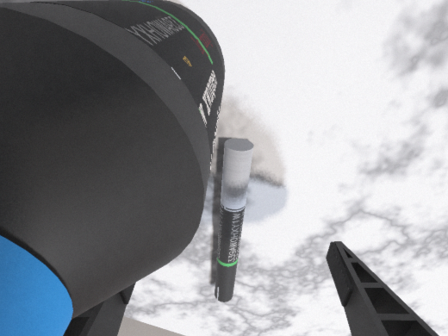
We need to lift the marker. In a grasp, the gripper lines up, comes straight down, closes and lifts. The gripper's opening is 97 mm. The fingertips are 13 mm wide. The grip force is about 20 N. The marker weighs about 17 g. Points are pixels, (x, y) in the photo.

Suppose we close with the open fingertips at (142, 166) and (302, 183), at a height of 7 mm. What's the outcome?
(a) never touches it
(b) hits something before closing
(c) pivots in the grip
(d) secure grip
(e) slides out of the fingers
d
